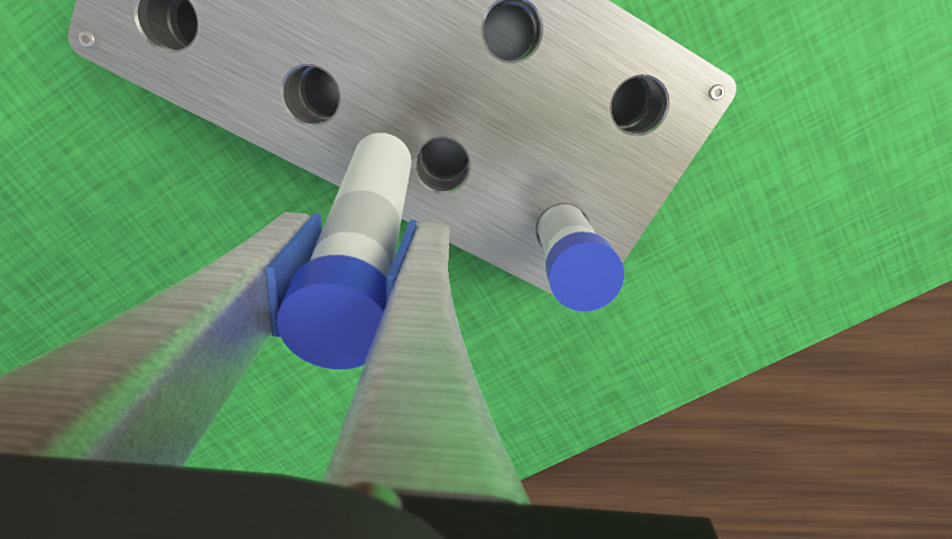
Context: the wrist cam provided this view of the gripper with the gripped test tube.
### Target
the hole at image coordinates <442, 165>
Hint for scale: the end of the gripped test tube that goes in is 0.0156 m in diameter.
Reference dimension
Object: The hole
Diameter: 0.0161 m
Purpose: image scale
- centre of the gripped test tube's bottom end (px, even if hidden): [383, 158]
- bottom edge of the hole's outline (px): [442, 191]
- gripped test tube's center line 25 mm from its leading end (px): [371, 200]
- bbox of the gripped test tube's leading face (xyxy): [357, 134, 408, 182]
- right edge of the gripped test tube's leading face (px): [408, 158]
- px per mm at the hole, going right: 3.3
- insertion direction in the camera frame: [0.00, -0.36, 0.93]
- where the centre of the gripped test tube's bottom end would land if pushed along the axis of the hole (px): [390, 149]
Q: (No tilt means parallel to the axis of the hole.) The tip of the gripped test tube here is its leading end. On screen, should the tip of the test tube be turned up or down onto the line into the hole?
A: down
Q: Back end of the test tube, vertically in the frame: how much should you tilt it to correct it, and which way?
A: 12.6°, up
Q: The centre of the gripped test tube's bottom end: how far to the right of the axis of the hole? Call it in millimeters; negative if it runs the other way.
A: -15.4
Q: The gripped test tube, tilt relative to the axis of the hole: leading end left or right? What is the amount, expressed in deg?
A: left, 1.1°
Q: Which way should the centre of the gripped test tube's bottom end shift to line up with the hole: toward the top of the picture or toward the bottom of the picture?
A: down
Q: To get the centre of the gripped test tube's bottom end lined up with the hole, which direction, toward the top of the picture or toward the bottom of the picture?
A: down
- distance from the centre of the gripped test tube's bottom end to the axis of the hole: 16.1 mm
